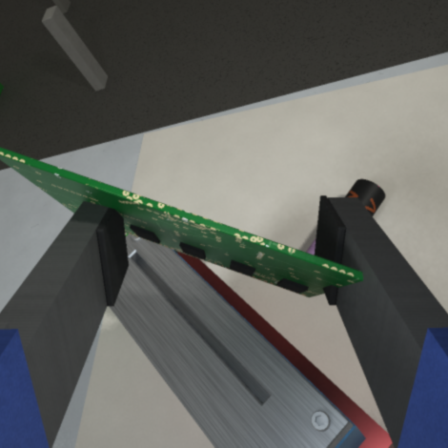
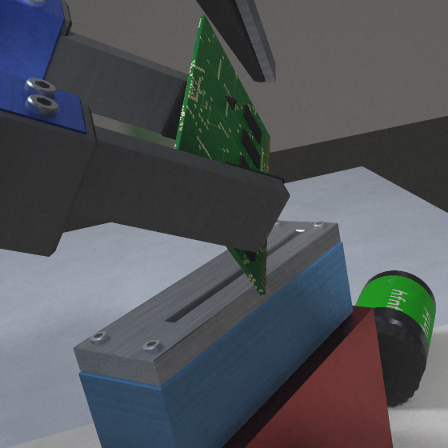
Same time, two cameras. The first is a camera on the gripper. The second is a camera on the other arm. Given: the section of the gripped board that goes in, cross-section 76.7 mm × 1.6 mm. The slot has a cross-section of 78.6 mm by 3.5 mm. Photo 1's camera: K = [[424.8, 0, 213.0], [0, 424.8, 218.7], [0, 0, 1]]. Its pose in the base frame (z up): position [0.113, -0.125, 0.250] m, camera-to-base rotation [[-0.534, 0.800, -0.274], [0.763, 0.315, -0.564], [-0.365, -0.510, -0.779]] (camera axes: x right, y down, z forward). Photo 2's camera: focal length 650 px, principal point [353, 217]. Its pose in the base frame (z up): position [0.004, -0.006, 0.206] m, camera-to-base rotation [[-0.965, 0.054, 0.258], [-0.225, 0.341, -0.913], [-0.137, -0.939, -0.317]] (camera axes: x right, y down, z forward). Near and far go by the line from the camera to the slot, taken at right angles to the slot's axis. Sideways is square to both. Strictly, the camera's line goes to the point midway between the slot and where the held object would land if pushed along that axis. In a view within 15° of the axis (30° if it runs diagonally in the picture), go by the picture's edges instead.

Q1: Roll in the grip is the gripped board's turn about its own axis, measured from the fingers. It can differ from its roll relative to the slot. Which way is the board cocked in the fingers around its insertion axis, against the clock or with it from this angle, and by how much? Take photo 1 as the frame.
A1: With the clock, 20°
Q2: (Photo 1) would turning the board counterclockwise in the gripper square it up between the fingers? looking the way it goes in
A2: yes
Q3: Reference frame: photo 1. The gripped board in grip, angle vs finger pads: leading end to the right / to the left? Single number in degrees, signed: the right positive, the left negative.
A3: 0
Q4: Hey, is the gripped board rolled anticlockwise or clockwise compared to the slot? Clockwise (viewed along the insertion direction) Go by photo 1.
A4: Anticlockwise
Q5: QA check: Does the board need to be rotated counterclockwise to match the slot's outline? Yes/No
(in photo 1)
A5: No
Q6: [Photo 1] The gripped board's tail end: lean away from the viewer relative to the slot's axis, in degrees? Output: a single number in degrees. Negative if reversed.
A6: -28
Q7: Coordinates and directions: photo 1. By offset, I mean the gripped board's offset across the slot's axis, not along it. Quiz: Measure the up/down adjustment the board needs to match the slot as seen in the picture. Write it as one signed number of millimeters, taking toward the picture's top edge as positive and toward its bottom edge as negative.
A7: -15.2 mm
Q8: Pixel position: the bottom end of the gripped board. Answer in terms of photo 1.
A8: [191, 253]
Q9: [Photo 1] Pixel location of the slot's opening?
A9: [188, 314]
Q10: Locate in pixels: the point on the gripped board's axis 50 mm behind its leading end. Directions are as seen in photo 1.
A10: [173, 214]
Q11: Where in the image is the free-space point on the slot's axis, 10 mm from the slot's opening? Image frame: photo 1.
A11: [175, 304]
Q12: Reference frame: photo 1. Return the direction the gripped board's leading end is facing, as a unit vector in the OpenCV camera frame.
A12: [0.02, 0.23, 0.97]
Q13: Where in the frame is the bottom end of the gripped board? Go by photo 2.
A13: [266, 206]
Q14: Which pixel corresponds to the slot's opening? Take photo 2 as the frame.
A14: [244, 269]
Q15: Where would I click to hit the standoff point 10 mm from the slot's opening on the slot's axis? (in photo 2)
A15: [238, 243]
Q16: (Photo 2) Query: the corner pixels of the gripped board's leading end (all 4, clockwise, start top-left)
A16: [266, 141], [270, 140], [265, 290], [260, 291]
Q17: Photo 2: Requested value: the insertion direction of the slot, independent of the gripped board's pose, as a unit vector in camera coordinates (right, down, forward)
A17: [0.14, 0.94, 0.32]
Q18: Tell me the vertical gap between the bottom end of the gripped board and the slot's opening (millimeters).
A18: 24.3 mm
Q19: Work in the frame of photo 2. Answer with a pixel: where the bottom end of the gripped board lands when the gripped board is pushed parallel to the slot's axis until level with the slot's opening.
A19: [278, 272]
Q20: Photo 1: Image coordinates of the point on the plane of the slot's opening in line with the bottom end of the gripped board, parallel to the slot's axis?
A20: [218, 283]
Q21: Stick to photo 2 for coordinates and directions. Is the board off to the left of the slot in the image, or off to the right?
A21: It's off to the right.
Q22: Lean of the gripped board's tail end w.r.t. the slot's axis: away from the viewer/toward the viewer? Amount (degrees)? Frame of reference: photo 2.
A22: Toward, 23°
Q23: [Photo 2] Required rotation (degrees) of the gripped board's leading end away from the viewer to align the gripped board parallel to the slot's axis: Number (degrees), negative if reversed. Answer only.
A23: -23
